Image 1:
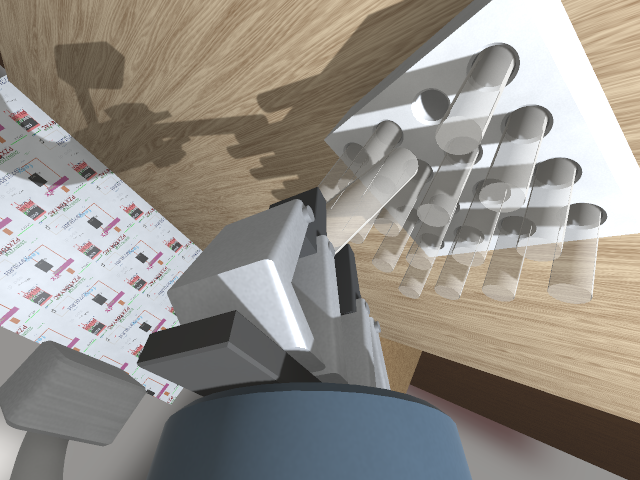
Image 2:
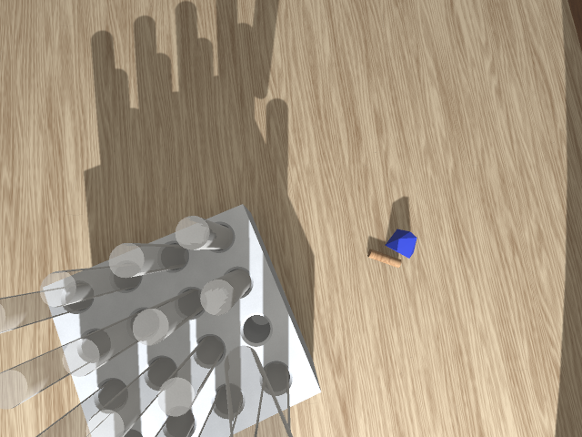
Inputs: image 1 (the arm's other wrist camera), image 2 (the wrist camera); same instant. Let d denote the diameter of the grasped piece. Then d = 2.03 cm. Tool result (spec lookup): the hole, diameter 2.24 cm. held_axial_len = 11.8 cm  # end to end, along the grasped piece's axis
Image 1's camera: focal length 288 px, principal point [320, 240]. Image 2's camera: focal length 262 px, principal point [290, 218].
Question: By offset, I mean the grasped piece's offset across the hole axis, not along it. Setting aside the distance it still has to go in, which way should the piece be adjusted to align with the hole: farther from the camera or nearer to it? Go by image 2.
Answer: Nearer
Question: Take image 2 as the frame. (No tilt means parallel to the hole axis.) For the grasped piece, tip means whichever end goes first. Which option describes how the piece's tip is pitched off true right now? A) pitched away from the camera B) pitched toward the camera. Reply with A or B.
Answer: A
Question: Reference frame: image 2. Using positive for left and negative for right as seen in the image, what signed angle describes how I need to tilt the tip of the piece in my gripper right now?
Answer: -14°
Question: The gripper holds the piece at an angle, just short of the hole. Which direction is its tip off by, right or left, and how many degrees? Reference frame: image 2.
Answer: Left, 14 degrees
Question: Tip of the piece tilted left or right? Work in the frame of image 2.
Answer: Left
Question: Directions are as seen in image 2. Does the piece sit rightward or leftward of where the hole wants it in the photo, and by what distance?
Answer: Leftward, 2 mm
